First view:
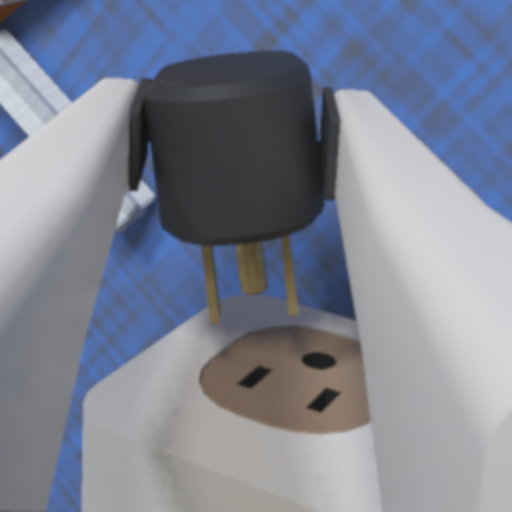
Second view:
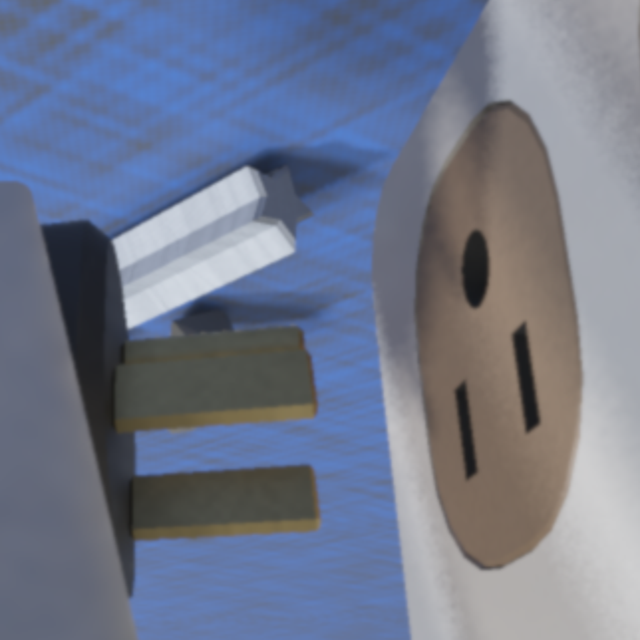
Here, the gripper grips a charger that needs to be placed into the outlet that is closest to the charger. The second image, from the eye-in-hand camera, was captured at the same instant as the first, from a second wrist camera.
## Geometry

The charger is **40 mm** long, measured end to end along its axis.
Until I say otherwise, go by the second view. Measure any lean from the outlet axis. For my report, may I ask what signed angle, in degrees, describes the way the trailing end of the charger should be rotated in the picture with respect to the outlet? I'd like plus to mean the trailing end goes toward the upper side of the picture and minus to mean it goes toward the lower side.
+3°

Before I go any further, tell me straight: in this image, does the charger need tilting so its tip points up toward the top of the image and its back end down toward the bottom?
No

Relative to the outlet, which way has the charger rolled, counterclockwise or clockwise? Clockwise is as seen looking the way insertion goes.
counterclockwise

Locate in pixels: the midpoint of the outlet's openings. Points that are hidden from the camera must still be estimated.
(485, 341)

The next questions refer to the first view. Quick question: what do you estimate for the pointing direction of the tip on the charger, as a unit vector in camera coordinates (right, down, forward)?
[0.11, 0.98, 0.16]

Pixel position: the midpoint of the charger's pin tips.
(254, 302)

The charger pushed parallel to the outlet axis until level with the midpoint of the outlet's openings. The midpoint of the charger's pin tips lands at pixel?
(251, 362)

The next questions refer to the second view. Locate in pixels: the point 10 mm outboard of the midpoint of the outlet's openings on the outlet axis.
(350, 344)

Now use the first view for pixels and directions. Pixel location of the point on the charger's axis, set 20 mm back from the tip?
(241, 187)

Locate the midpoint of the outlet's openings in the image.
(303, 375)

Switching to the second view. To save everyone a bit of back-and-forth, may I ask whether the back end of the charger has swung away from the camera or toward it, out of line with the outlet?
Away

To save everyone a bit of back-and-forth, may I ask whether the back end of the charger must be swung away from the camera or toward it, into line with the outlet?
Toward

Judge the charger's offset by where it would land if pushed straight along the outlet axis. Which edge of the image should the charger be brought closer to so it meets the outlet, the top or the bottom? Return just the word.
top

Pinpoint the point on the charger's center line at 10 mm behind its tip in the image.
(186, 408)

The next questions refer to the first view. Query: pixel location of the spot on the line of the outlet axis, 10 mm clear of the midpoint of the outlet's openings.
(306, 320)

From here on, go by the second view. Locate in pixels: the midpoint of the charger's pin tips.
(310, 398)

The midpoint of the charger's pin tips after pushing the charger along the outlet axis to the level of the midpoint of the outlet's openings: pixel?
(448, 395)

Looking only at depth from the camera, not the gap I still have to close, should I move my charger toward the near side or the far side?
Toward the near side.

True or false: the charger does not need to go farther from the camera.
True
